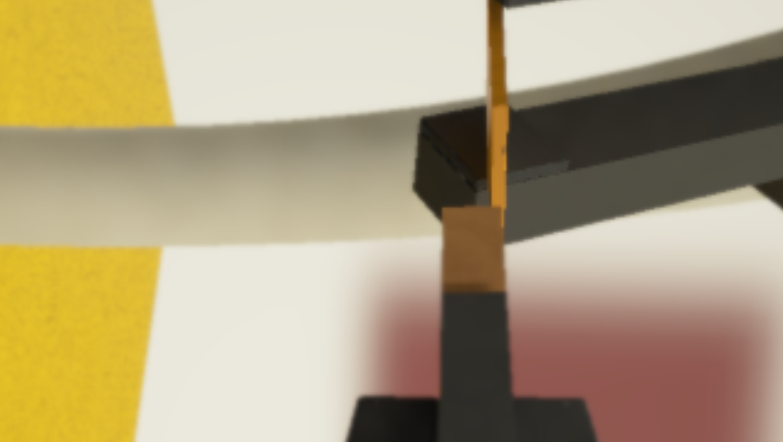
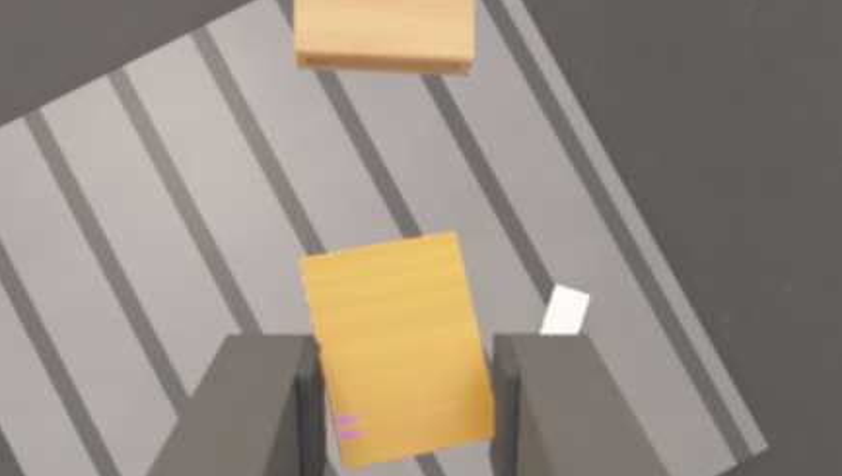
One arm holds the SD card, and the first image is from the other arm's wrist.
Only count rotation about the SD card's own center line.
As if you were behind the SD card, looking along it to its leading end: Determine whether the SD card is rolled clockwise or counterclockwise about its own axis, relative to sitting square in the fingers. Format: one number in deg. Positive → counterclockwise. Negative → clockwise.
-8
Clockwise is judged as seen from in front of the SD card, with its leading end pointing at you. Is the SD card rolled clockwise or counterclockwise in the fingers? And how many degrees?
8 degrees counterclockwise
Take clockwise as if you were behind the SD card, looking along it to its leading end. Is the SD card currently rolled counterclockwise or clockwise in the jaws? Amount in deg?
8 degrees clockwise
